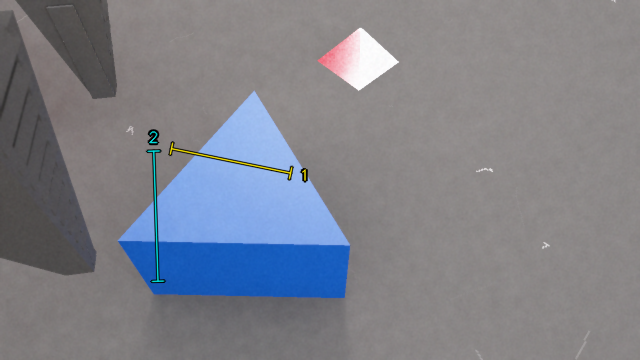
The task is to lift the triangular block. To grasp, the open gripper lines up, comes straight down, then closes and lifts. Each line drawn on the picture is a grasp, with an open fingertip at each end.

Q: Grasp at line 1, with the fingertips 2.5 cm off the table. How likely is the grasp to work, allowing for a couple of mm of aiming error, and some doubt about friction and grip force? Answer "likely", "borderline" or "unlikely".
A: unlikely
